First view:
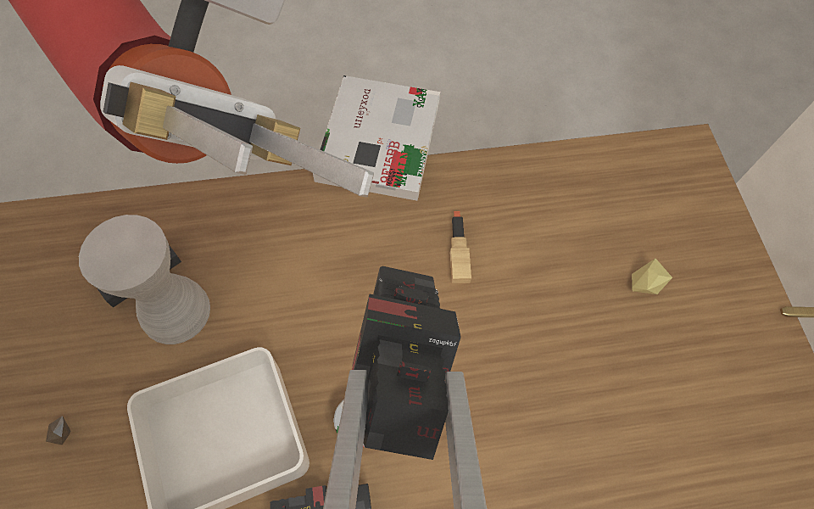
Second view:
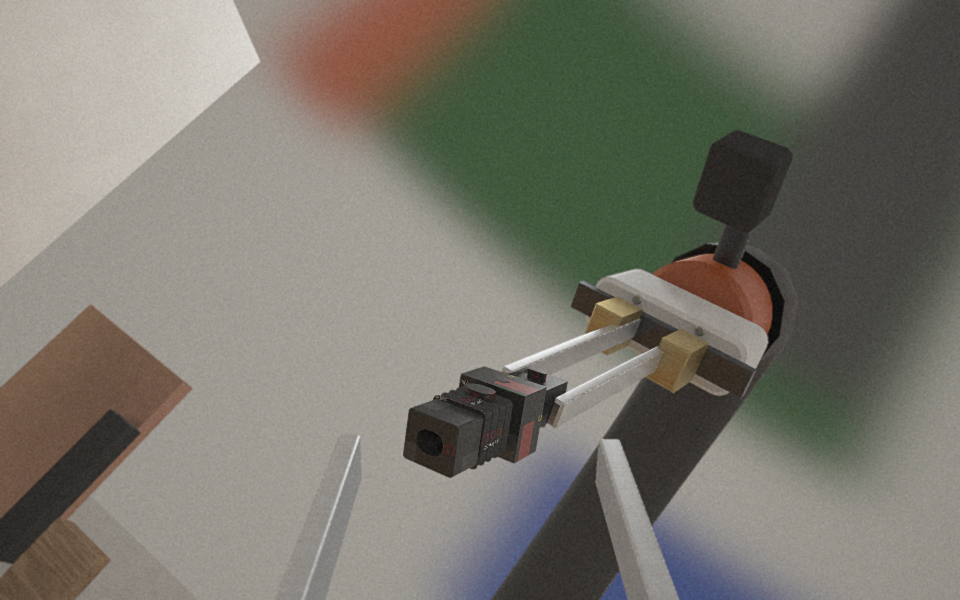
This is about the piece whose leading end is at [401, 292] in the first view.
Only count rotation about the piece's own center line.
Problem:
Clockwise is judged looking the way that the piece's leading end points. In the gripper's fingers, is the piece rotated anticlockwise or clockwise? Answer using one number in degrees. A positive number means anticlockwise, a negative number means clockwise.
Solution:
-12.5
